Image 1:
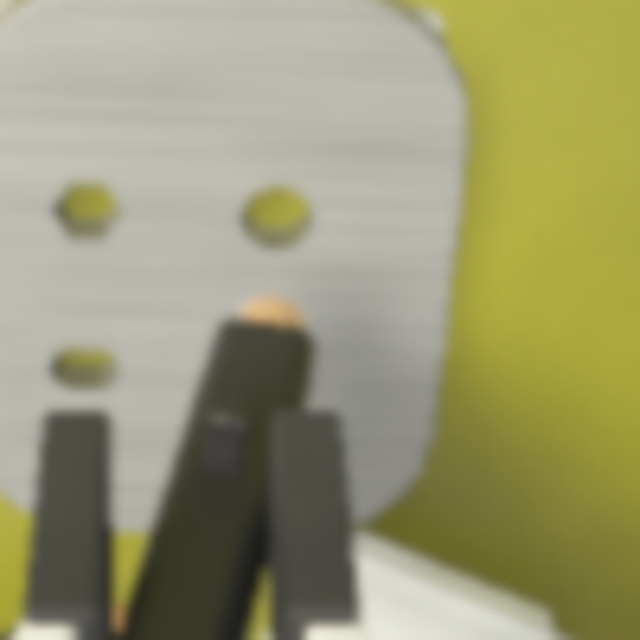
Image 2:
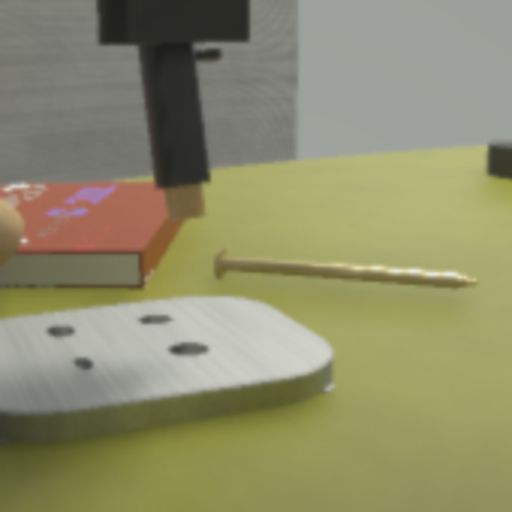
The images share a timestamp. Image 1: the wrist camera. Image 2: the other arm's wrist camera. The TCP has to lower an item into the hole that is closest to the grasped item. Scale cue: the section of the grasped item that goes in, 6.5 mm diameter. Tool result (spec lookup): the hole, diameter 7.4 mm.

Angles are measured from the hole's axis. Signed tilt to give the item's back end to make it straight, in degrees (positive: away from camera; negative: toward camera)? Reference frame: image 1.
-2.1°
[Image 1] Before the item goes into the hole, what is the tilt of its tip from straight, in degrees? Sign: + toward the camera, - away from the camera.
+2.1°
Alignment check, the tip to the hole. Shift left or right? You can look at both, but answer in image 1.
Right
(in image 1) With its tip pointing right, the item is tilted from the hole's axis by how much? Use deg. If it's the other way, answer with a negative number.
10.9
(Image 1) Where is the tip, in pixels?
(273, 325)
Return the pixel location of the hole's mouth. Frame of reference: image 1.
(277, 218)
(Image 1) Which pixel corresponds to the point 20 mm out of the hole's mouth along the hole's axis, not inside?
(284, 317)
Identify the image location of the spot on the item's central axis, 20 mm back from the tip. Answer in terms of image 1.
(236, 453)
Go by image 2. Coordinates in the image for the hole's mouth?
(188, 349)
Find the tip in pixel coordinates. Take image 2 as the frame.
(187, 218)
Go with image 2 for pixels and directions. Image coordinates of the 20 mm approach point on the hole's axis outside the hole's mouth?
(186, 235)
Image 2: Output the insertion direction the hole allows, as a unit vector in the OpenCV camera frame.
[0.00, 0.94, 0.34]
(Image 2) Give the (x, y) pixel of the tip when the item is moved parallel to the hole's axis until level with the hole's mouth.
(189, 346)
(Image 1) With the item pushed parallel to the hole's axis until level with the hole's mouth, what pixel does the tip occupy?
(265, 212)
